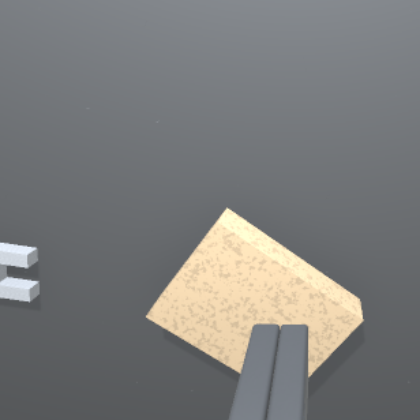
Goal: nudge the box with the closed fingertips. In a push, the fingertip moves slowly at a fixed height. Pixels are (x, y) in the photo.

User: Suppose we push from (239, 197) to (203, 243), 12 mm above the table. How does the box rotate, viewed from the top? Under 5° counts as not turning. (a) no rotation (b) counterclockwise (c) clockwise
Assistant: b
